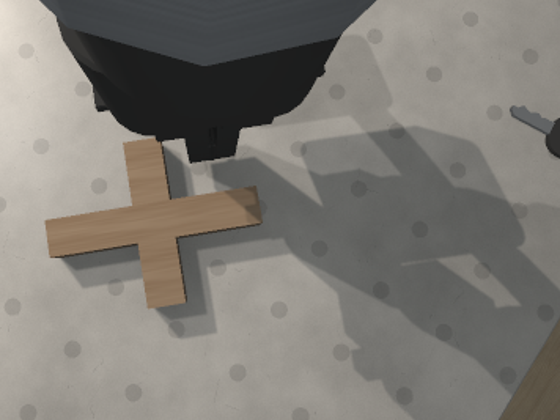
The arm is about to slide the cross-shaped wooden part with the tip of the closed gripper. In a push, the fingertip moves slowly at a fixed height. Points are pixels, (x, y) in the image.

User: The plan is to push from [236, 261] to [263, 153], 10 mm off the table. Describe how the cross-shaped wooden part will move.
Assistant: It slides, and turns counterclockwise by about 35° (seen from above).
